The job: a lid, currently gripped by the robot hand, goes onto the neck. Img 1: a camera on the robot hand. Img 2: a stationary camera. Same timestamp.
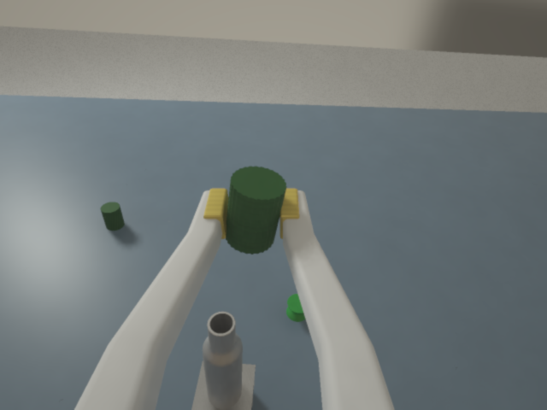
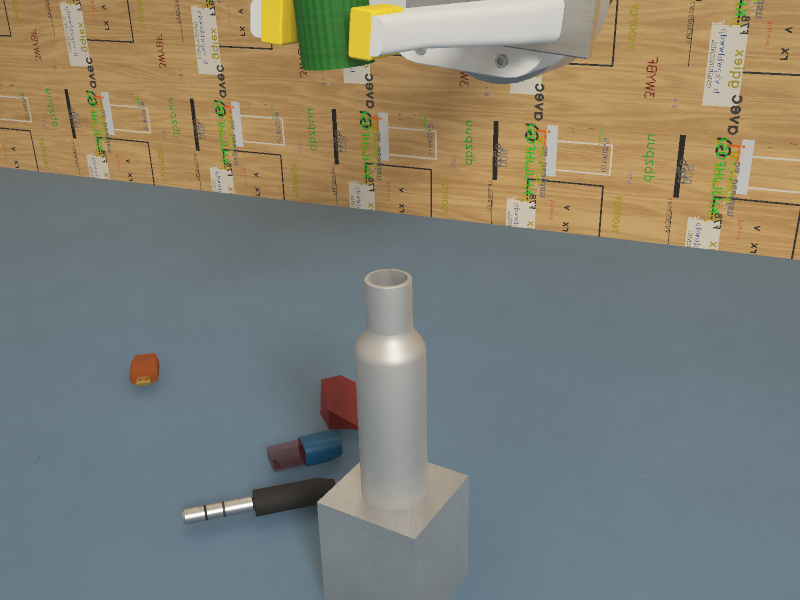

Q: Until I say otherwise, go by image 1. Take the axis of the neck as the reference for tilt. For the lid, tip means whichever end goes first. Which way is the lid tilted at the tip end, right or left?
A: Left
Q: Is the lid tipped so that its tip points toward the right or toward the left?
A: Its tip points toward the left.
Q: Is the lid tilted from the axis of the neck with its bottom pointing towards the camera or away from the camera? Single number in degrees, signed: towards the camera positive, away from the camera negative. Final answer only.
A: -2
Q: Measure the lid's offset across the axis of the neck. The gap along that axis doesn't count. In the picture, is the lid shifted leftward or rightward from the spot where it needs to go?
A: It's shifted rightward.
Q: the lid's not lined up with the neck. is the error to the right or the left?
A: to the right
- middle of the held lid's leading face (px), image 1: x=249, y=235
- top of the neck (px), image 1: x=221, y=323
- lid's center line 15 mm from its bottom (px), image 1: x=254, y=209
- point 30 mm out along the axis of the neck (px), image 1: x=219, y=288
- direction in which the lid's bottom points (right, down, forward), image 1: [-0.17, 0.76, 0.62]
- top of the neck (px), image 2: x=388, y=277
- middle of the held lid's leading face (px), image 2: x=338, y=64
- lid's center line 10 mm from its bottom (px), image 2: x=334, y=29
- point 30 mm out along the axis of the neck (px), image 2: x=385, y=188
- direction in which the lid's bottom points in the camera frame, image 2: [0.09, 0.93, 0.36]
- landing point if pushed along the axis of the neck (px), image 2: x=349, y=271
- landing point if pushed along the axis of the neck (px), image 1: x=246, y=322
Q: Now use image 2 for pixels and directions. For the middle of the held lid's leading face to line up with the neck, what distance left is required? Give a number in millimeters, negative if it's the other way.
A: -12.5
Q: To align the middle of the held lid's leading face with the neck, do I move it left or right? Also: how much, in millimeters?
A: 12.5 mm right
